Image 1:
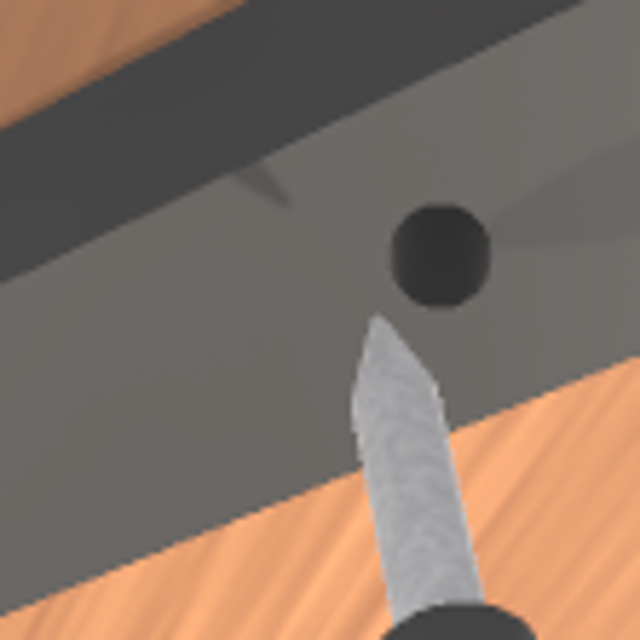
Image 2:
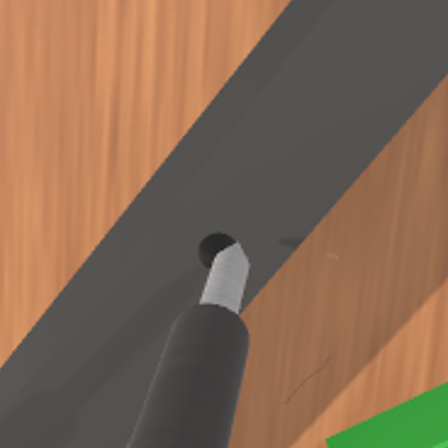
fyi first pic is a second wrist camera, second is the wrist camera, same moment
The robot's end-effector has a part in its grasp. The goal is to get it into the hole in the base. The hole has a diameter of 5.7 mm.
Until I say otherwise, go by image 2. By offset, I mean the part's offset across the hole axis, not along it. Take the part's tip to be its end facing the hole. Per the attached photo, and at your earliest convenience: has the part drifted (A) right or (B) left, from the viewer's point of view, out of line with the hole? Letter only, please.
A
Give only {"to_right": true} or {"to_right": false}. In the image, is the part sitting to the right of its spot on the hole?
{"to_right": true}
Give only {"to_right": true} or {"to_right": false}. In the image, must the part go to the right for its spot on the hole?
{"to_right": false}
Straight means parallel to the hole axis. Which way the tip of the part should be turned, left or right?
It should be turned to the left.
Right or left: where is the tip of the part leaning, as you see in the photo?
right
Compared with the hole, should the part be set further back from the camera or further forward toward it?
Further back
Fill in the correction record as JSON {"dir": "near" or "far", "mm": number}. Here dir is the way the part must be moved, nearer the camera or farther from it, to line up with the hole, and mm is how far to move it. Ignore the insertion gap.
{"dir": "far", "mm": 2}
